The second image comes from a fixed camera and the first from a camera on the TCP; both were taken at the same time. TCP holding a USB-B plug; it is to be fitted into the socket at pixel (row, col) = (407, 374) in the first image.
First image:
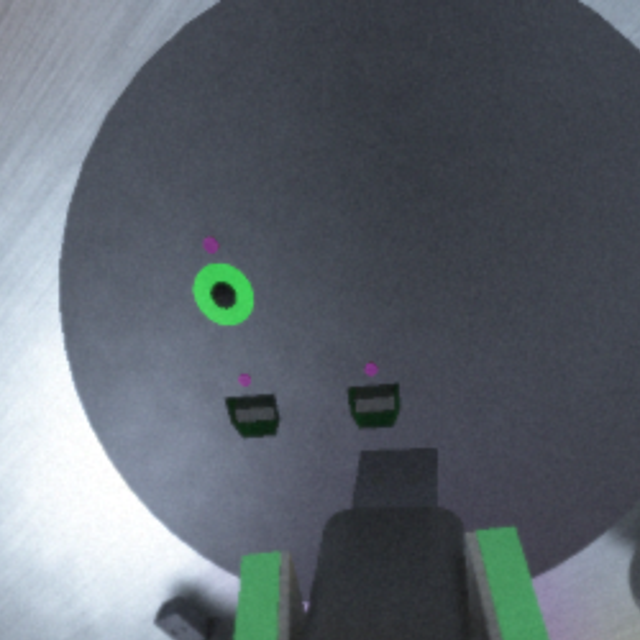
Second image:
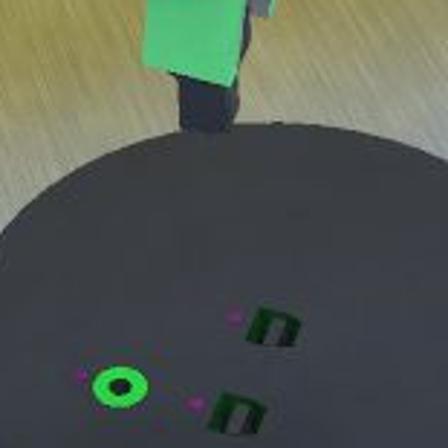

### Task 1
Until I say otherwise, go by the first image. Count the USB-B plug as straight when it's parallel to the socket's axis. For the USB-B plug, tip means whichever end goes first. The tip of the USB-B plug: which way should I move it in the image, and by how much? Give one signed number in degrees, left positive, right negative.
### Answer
3.9°
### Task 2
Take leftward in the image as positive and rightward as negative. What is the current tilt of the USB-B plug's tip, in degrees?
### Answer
-3.9°
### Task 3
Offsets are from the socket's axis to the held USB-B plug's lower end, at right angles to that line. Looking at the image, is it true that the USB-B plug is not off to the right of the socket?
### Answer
No
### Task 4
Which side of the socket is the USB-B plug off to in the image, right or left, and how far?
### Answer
Right, 3.2 mm
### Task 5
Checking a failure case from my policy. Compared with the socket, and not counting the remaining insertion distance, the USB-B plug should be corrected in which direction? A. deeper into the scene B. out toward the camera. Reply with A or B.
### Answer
A
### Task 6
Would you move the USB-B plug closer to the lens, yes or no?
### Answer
No
